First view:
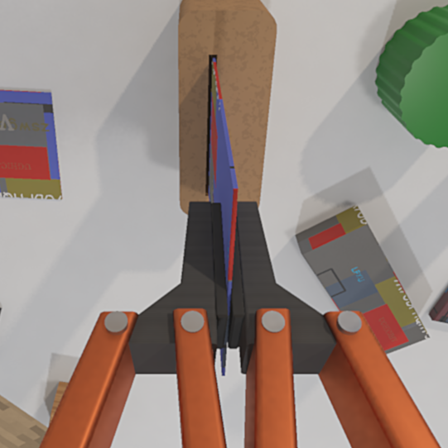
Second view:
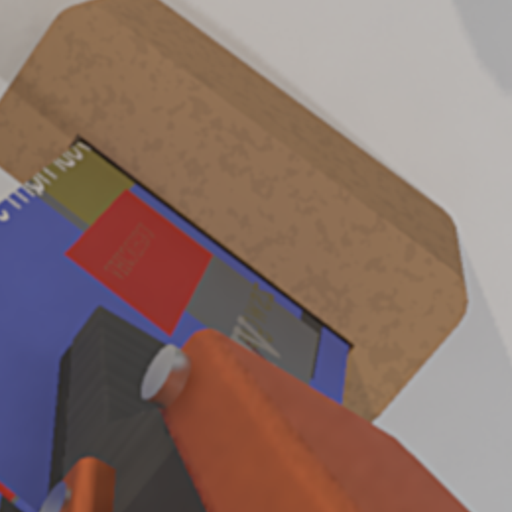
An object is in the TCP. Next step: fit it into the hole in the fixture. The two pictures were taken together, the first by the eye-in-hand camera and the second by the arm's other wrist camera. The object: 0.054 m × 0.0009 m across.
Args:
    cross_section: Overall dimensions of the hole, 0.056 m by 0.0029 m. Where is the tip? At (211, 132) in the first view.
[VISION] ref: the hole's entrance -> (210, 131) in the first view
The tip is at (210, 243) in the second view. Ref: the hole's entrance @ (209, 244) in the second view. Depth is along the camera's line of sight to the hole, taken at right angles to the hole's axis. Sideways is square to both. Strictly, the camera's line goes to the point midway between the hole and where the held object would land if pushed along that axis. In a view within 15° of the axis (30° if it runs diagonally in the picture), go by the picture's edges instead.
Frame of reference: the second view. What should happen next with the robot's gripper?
It's lined up and straight, so push it straight in.
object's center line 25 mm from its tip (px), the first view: (214, 163)
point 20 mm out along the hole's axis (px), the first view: (213, 155)
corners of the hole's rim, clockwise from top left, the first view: (208, 54), (217, 54), (212, 196), (205, 196)
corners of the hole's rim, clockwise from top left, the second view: (77, 133), (355, 345), (344, 358), (68, 147)
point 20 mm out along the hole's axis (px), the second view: (186, 284)
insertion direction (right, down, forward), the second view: [0.24, -0.14, 0.96]
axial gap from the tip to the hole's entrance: 0.3 mm
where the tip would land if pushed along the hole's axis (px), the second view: (210, 243)
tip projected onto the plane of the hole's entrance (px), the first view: (211, 131)

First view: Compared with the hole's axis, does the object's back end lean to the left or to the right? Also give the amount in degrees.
0.2° left
